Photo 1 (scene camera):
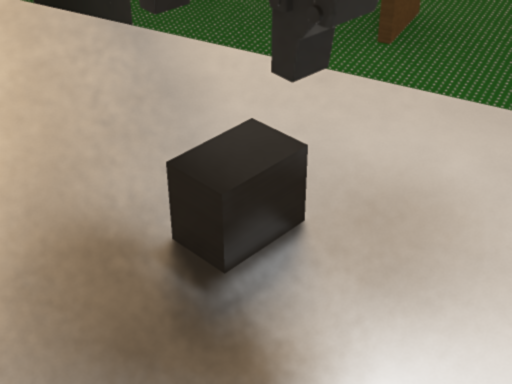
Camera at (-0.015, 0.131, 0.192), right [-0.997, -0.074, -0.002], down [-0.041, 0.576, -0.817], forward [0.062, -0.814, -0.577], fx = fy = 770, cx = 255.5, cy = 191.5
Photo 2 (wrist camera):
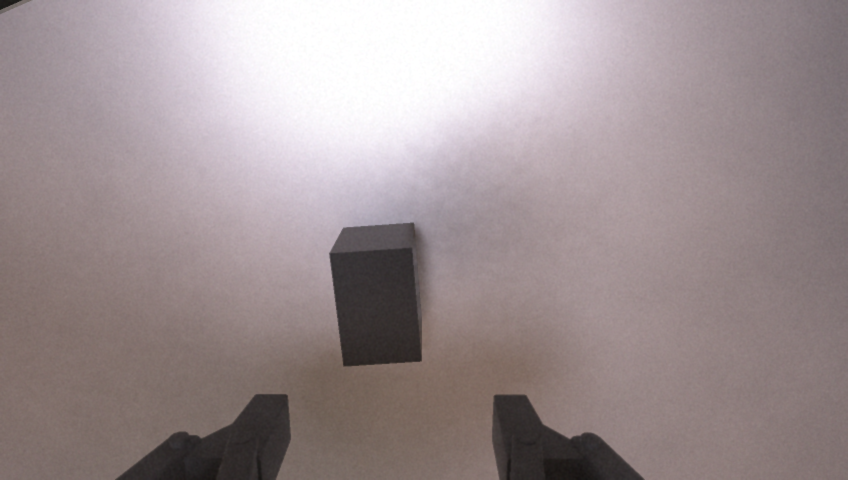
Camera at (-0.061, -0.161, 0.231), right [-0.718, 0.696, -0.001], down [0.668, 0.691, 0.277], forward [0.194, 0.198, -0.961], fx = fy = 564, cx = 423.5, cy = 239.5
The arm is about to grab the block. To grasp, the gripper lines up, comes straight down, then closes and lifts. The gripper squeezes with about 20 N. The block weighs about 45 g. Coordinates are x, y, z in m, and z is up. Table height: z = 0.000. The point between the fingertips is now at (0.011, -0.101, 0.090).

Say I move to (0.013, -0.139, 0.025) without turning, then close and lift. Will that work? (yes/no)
no
